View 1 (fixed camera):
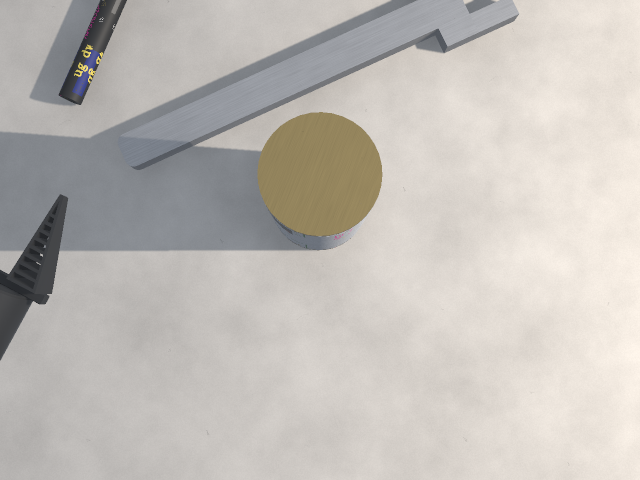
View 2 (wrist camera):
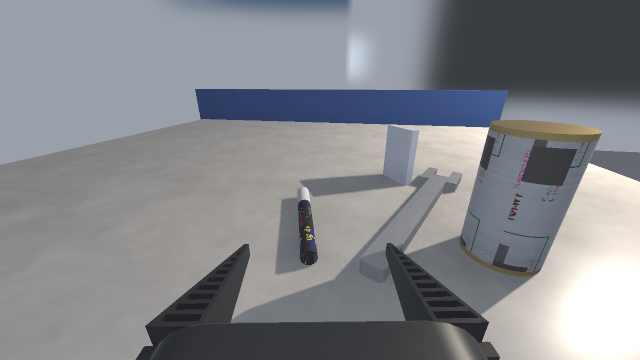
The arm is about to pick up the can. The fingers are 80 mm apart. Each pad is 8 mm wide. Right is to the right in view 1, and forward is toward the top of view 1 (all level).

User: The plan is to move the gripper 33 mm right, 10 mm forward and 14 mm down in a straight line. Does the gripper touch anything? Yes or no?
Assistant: No
